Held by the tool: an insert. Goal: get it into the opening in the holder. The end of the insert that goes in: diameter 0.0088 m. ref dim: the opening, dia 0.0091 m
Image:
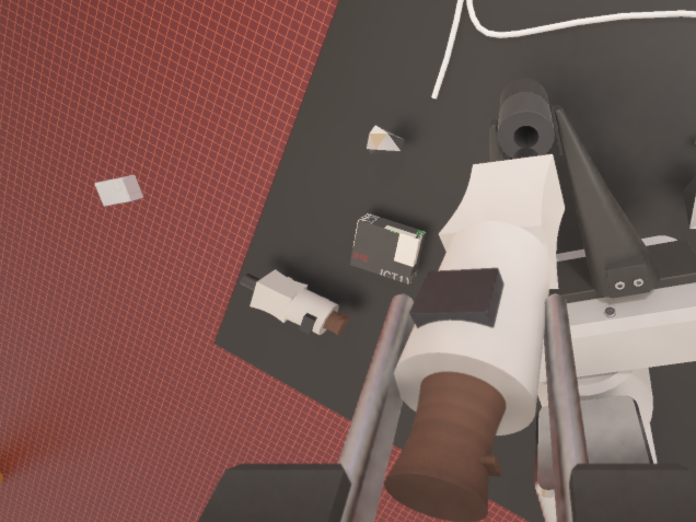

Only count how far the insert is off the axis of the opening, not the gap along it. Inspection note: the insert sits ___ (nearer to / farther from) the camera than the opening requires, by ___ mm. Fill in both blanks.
Farther from, 1.8 mm
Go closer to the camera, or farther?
Closer.
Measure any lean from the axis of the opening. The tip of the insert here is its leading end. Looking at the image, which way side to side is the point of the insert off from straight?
Right
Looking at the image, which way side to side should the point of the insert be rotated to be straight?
Left
